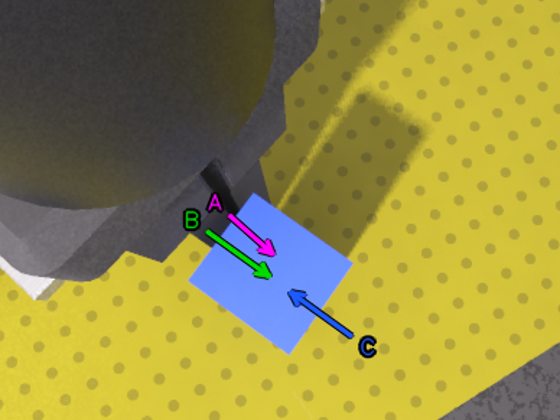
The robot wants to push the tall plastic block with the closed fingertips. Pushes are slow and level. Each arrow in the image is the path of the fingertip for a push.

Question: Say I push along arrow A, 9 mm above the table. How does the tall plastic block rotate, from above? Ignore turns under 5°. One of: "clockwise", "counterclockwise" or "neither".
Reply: clockwise
